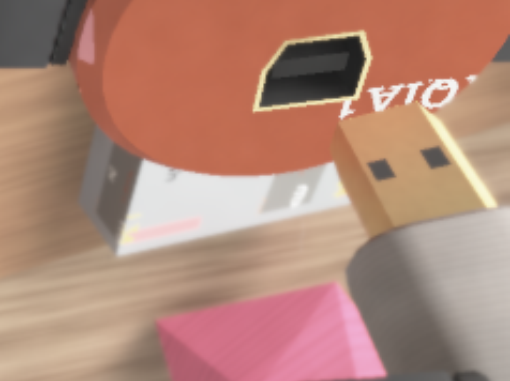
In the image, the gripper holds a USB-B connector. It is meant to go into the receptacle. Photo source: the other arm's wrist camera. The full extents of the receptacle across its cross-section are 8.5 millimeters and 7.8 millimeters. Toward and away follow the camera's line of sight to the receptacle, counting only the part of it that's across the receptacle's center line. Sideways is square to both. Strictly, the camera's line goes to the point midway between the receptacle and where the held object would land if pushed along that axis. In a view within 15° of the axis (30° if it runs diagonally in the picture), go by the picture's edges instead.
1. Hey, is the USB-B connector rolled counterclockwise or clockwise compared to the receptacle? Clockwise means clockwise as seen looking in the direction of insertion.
counterclockwise

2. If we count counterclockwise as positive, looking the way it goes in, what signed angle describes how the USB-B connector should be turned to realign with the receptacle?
-20.6°

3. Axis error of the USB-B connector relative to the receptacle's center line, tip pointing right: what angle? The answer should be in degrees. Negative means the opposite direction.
+4.8

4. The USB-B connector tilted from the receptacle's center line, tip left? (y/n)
no

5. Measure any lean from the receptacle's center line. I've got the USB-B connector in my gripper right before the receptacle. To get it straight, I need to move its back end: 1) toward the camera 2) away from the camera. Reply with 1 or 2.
2

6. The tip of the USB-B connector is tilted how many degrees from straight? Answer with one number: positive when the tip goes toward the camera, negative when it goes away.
-5.6°

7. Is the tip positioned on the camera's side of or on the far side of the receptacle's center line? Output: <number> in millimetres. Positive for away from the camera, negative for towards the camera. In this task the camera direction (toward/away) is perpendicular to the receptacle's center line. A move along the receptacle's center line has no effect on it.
+1.7

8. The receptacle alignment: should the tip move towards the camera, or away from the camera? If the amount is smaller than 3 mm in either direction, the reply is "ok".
ok

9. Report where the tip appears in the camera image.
(383, 138)

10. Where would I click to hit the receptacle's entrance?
(314, 71)

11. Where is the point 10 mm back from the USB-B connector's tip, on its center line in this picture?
(443, 240)

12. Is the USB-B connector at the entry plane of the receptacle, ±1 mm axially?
no

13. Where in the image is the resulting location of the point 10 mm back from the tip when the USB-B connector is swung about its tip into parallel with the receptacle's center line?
(460, 242)

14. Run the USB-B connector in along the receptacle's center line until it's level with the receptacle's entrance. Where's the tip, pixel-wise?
(335, 74)
